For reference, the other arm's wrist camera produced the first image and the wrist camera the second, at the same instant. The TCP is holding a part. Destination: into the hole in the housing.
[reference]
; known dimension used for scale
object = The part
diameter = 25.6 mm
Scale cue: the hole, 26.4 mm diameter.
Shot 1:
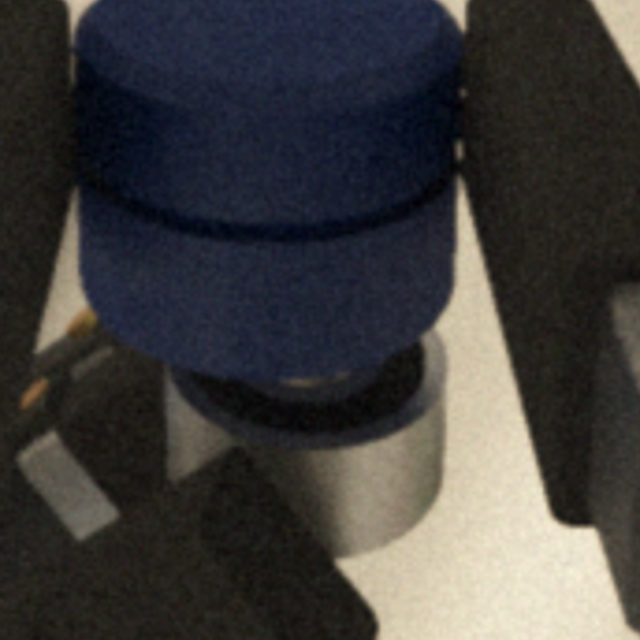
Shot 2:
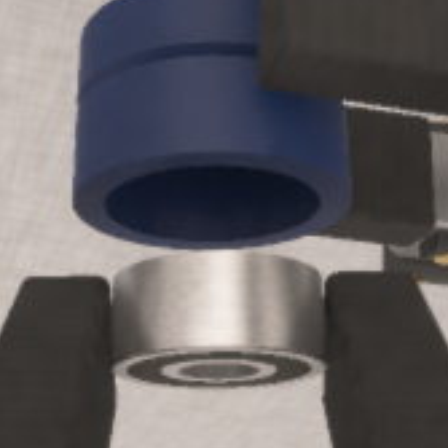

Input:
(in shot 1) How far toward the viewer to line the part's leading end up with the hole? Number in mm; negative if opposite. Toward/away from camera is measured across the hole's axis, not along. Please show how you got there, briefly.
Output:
Shot 1: leading end at (306, 350), hole at (266, 257)
Shot 2: leading end at (217, 283), hole at (211, 207)
Let g be the gap along the axis, d the offset away from shot 1's camera, and s the offset to the right in shot 1
s ≈ 3.7 mm
In shot 1 it looks 7.8 mm out along the axis: 0.85 g - 0.53 d + 0.01 s = 7.8
In shot 2 it looks 0.5 mm across the axis (right is positive): -0.98 d - 0.21 s = 0.5
Solving: g = 8.3 mm, d = -1.3 mm
Final answer: -1.3
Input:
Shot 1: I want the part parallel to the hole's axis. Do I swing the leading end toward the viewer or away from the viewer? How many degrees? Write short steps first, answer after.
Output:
Leading end at (306, 350)
10 mm back along its center line: (305, 448)
If it were straight, that would be at (305, 448)
The difference has a component of 0.0 px away from the viewer
At about 7.69 px/mm, that's 0.0 / 7.69 = 0.0 mm
Its rear end leans asin(0.0 / 10) = 0° that way
Final answer: 0°
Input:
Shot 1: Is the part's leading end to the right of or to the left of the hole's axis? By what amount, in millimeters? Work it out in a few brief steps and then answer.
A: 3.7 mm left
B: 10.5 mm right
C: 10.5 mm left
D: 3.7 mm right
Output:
Leading end at (306, 350), hole at (266, 257)
Gap along the axis ≈ 8.4 mm
Pushed straight in, it lands at (307, 266)
Its miss has a component of 40.6 px to the right
Scale that way ≈ 11.07 px/mm
Offset = 40.6 / 11.07 = 3.7 mm
Final answer: D
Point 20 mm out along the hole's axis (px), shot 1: (265, 452)
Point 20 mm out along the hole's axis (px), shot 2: (214, 373)
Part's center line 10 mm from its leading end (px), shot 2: (218, 365)
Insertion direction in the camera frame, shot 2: [-0.01, -0.91, 0.42]
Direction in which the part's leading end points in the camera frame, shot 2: [-0.01, -0.91, 0.42]
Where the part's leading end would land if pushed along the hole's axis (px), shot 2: (216, 218)
